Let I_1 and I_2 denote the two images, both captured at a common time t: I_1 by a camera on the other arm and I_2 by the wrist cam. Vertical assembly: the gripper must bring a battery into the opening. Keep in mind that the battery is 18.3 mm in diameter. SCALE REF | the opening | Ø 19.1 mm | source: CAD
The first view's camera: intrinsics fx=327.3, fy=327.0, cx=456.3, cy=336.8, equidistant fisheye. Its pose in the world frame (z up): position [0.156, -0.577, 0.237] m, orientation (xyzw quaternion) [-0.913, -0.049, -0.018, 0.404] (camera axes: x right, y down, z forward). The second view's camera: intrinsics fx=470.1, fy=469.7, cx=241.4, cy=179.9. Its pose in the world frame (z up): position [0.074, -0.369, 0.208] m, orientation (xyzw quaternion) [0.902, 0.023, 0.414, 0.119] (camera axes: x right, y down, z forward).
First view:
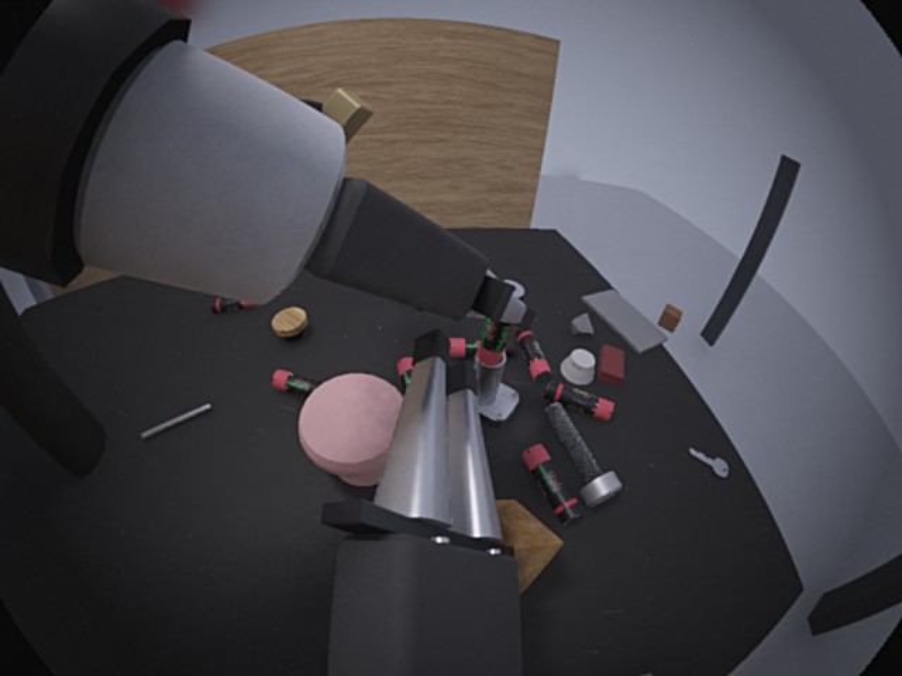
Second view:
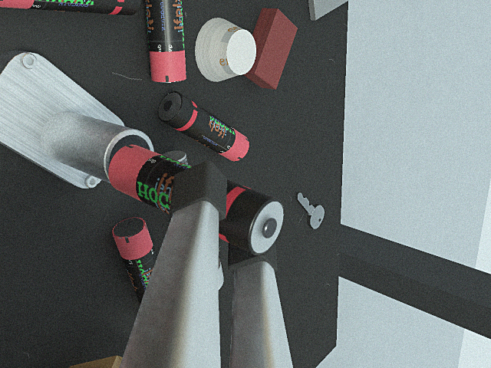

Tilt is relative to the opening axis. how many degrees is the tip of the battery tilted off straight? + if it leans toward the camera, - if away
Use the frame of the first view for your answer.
-3°
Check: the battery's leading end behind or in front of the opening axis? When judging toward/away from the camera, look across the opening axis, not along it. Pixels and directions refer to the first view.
In front
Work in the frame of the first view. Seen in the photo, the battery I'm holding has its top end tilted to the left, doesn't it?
No
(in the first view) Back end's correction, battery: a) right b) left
b
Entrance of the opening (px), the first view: (491, 356)
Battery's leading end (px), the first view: (488, 356)
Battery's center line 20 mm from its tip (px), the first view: (494, 338)
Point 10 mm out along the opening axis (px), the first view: (493, 346)
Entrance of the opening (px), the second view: (130, 159)
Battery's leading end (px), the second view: (127, 167)
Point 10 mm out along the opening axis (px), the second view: (146, 164)
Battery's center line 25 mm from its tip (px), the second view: (174, 187)
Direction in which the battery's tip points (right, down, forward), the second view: [-0.78, -0.29, 0.55]
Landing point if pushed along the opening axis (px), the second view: (124, 166)
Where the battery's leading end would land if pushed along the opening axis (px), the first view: (488, 358)
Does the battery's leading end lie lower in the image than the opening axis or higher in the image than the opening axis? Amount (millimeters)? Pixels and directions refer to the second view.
Lower, 3.4 mm
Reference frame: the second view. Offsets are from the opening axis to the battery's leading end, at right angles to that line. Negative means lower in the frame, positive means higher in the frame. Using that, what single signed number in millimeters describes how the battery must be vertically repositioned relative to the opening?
+3.4 mm
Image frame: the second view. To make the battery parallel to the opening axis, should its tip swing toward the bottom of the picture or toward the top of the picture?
Down
